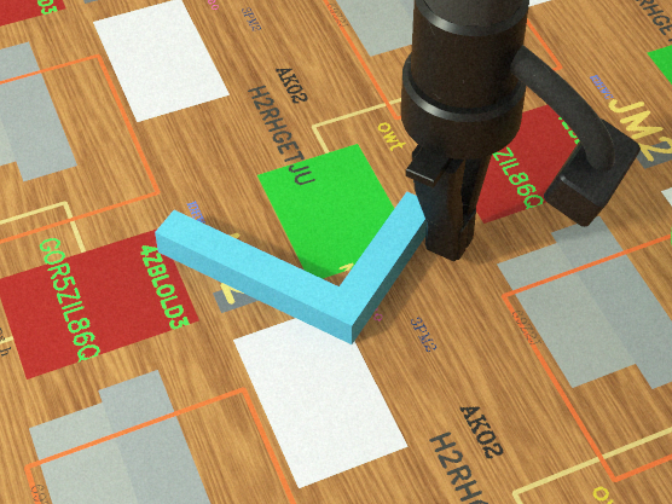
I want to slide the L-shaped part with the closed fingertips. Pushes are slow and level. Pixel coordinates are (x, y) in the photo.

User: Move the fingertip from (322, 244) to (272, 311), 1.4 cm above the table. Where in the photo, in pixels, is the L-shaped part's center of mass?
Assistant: (309, 267)

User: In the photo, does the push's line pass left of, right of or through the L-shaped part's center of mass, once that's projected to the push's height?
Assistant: Through it

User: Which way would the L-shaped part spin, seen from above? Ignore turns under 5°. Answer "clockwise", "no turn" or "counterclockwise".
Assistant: no turn
